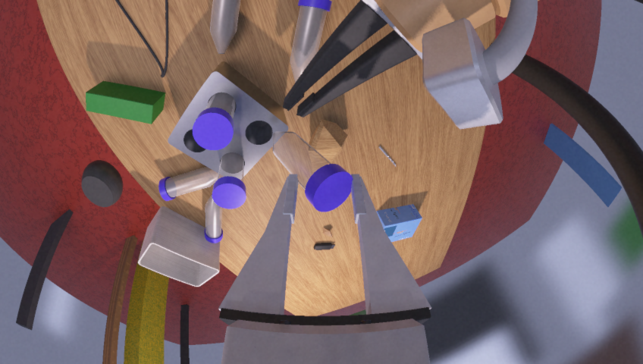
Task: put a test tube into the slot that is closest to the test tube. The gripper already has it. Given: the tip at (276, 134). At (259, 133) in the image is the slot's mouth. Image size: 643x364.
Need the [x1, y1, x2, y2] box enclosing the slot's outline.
[245, 120, 272, 144]
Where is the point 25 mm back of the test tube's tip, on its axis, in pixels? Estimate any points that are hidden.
(286, 145)
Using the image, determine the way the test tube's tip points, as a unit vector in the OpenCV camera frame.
[-0.54, -0.53, 0.65]
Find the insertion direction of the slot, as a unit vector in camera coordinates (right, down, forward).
[-0.24, -0.63, 0.74]
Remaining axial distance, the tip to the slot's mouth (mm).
17.9 mm
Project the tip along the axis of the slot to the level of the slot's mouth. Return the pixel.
(274, 127)
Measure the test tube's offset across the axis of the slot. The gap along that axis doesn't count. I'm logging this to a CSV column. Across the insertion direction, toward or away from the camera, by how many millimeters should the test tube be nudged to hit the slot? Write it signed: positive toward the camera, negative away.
-5.4
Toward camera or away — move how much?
5.4 mm away from the camera.
